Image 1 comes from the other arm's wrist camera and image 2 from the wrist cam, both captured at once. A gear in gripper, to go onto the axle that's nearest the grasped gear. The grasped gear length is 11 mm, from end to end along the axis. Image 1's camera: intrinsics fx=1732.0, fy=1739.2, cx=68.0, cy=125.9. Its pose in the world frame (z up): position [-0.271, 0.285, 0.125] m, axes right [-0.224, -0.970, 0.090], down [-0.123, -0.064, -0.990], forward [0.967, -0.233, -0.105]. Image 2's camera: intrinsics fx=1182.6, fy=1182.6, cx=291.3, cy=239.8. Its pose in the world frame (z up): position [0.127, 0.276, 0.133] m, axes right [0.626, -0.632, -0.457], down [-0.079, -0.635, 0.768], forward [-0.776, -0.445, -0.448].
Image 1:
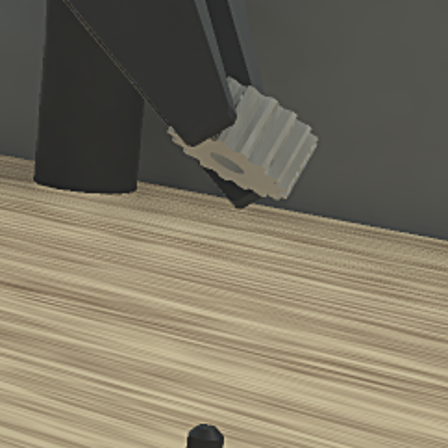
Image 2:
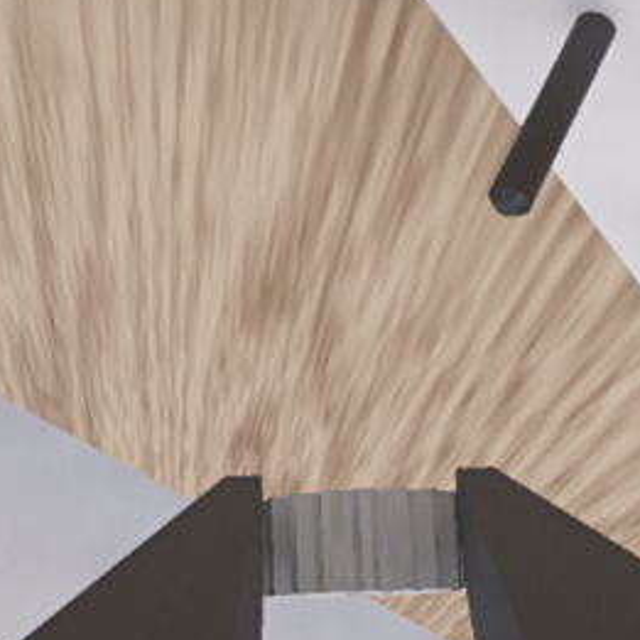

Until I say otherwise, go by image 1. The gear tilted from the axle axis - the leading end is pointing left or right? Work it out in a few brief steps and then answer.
Leading end at (227, 163)
10 mm back along its center line: (254, 115)
If it were straight, that would be at (232, 107)
The difference has a component of 22.8 px right
At about 5.69 px/mm, that's 22.8 / 5.69 = 4.0 mm
Its tail end leans asin(4.0 / 10) = 24° that way, so its leading end points left
Answer: left
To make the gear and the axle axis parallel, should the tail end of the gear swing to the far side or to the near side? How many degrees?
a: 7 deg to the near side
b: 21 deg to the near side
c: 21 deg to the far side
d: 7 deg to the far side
b
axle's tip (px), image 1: (206, 426)
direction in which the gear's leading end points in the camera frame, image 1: [-0.51, 0.84, -0.20]
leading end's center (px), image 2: (359, 498)
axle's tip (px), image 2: (505, 209)
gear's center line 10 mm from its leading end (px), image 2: (363, 583)
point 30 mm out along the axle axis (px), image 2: (417, 385)
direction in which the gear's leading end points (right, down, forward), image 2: [-0.03, -0.95, 0.31]
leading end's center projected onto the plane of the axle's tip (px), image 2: (506, 204)
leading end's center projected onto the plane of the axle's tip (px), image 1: (200, 425)
